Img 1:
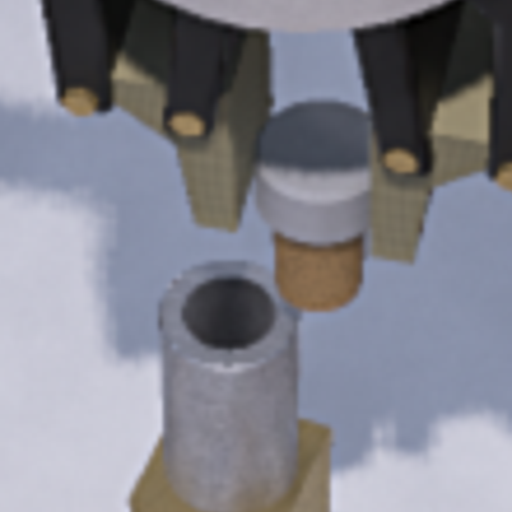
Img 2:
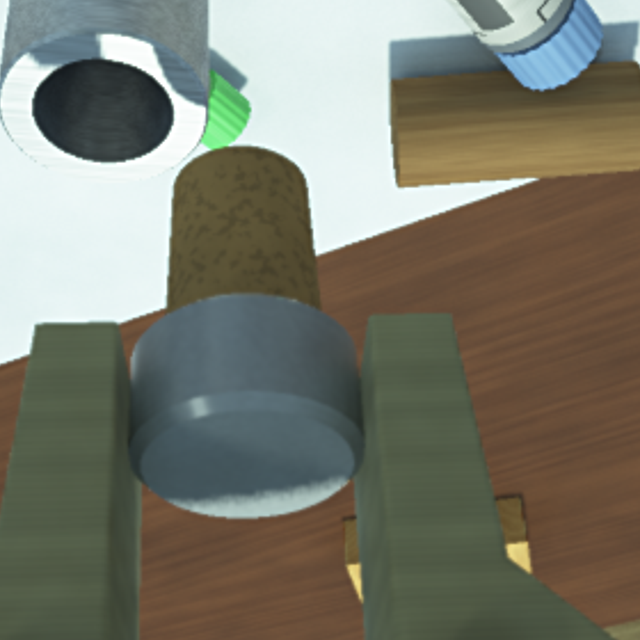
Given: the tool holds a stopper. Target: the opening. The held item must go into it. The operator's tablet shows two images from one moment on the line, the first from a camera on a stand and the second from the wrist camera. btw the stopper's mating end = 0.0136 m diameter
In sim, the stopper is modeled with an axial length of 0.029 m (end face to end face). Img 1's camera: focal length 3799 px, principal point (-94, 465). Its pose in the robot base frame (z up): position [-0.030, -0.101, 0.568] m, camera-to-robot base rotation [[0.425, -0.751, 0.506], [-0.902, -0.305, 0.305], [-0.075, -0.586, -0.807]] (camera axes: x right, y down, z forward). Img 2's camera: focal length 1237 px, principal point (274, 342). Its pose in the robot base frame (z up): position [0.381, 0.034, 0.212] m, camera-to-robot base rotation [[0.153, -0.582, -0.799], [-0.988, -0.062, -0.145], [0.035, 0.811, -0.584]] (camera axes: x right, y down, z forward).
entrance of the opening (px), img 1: (229, 312)
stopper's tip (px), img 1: (318, 278)
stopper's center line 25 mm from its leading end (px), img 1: (320, 166)
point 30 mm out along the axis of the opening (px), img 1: (227, 182)
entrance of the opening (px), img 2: (103, 113)
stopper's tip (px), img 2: (240, 193)
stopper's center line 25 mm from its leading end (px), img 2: (246, 419)
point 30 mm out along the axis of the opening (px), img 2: (87, 361)
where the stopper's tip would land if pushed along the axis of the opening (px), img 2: (238, 107)
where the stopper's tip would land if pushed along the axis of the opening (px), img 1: (317, 326)
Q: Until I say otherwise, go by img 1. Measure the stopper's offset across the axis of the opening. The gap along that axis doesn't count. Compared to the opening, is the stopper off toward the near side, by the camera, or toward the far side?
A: Toward the near side, 2.6 mm.
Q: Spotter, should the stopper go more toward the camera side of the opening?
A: No
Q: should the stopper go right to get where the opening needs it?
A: no
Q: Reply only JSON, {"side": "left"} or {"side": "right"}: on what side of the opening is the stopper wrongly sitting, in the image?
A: {"side": "right"}
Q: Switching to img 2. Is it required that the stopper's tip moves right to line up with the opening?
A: no
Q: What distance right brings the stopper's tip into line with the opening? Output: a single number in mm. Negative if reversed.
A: -13.3
